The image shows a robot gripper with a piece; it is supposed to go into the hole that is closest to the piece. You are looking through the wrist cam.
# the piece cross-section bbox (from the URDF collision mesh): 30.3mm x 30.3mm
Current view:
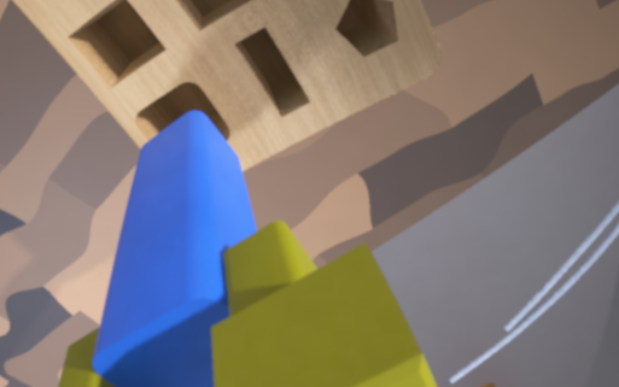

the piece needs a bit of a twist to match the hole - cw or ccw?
cw
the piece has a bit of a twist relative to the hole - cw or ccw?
ccw
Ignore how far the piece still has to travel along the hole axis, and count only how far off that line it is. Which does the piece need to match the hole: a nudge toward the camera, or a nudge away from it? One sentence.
It needs a nudge toward the camera.
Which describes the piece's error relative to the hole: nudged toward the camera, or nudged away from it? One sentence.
It's nudged away from the camera.
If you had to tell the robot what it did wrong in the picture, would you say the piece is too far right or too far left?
I'd say it's too far right.
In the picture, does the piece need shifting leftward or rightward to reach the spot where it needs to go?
It needs shifting leftward.
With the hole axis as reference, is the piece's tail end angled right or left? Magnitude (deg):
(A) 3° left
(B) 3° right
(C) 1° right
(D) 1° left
B
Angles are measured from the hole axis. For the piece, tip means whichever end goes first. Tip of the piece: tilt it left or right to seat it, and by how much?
Right by 3°
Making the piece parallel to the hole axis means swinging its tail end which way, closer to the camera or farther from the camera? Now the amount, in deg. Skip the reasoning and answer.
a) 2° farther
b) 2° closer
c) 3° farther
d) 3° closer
c
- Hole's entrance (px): (182, 126)
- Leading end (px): (189, 157)
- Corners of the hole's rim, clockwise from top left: (129, 117), (192, 76), (235, 137), (174, 173)
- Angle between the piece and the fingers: 0°
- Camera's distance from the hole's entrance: 18.8 cm
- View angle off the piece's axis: 23°
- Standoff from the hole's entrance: 19.4 mm
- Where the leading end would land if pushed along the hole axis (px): (192, 138)
